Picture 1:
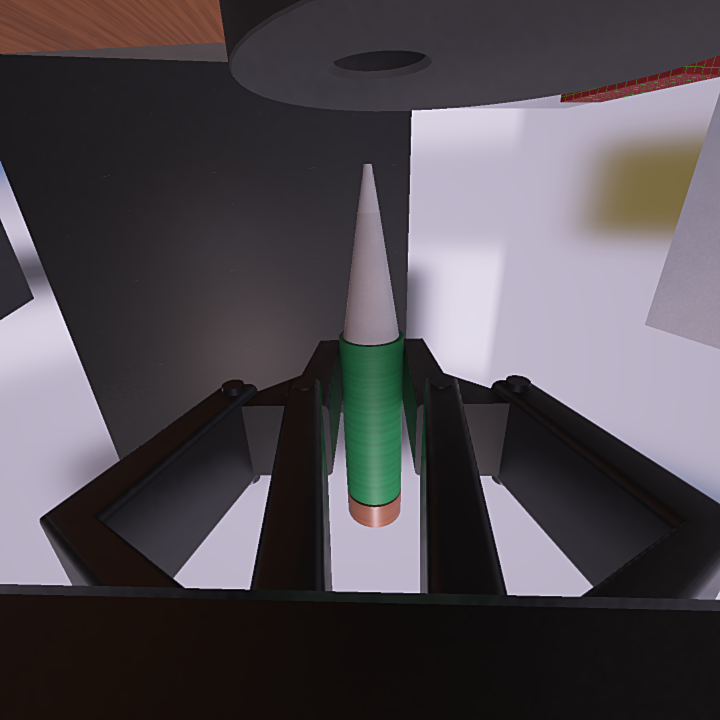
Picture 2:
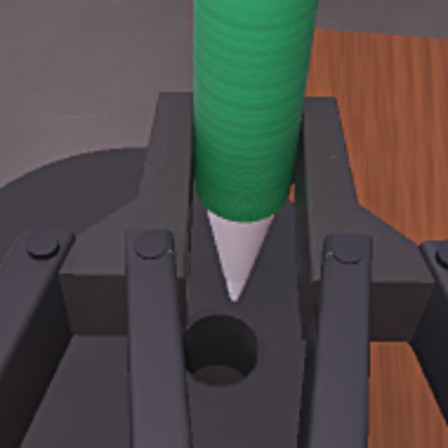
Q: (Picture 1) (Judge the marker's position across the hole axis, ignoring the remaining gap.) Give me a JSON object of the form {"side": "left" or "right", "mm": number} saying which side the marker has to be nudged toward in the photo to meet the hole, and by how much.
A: {"side": "right", "mm": 2.8}

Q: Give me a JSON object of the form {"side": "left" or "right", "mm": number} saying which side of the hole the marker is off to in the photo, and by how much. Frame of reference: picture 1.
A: {"side": "left", "mm": 2.8}

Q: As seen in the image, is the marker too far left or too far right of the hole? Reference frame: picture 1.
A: Too far left

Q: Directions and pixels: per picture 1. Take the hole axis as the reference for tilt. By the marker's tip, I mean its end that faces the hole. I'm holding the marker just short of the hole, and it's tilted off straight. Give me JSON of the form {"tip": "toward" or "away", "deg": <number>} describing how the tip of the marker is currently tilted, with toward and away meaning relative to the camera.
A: {"tip": "away", "deg": 3}

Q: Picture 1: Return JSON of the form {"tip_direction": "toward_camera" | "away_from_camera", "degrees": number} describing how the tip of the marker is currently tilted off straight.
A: {"tip_direction": "away_from_camera", "degrees": 3}

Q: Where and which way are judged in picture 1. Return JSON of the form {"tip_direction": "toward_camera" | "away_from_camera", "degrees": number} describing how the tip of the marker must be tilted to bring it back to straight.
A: {"tip_direction": "toward_camera", "degrees": 3}

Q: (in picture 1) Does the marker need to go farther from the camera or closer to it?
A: Closer to the camera, by 2.5 mm.

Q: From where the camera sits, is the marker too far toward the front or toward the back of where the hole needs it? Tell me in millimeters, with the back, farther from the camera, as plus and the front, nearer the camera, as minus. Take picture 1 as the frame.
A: +2.5 mm
